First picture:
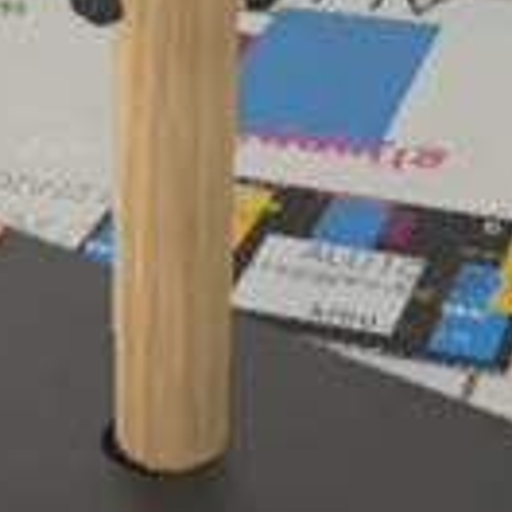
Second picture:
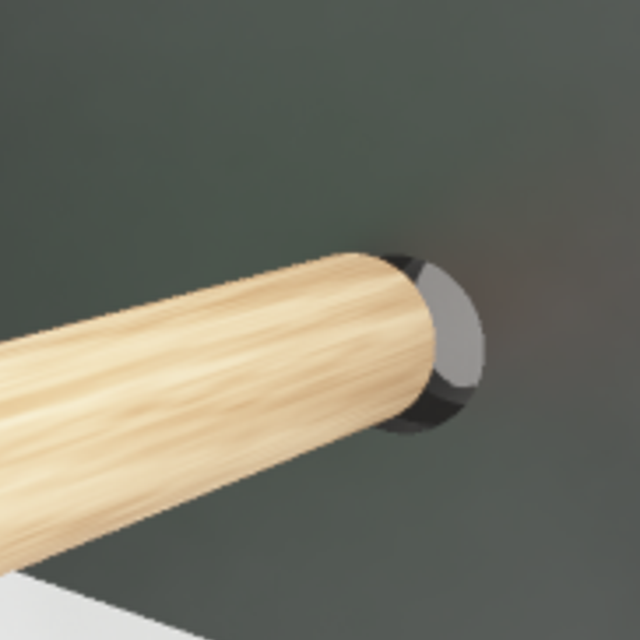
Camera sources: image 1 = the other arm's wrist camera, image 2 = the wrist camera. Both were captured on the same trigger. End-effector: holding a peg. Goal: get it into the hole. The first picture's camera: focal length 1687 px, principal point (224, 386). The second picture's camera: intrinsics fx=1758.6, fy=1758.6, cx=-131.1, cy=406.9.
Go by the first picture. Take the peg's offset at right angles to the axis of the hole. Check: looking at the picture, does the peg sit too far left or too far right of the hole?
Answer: Too far right
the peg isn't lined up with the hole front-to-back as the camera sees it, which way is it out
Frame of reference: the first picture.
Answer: forward, toward the camera
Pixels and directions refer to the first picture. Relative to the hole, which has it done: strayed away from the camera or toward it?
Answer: toward
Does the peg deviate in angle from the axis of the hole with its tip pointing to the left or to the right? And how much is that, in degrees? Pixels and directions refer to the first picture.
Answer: left, 1°
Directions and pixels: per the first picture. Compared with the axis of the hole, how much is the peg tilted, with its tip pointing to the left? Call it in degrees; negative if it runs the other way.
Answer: 1
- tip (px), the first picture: (172, 446)
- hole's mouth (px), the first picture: (157, 439)
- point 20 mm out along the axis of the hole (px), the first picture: (154, 312)
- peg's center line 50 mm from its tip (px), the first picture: (174, 97)
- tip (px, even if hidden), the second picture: (365, 335)
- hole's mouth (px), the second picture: (396, 345)
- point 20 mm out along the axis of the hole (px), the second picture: (275, 384)
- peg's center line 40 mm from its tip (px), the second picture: (86, 428)
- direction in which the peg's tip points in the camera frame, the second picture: [0.69, -0.19, 0.70]
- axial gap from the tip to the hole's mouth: 0.3 mm
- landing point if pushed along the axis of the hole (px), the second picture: (367, 334)
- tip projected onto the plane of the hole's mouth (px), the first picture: (172, 448)
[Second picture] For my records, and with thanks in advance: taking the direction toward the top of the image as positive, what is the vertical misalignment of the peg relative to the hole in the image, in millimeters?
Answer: +1.6 mm
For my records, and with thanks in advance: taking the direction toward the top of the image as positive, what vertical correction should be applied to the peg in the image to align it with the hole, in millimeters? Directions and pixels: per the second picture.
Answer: -1.6 mm
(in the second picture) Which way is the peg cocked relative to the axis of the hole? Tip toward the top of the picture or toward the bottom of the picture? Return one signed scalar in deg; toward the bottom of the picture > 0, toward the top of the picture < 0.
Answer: -1
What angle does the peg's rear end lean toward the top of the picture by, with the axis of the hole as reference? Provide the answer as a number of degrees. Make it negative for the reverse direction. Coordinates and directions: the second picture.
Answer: -1
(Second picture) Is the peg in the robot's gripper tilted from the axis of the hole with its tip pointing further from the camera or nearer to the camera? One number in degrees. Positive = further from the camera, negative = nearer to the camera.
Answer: -1
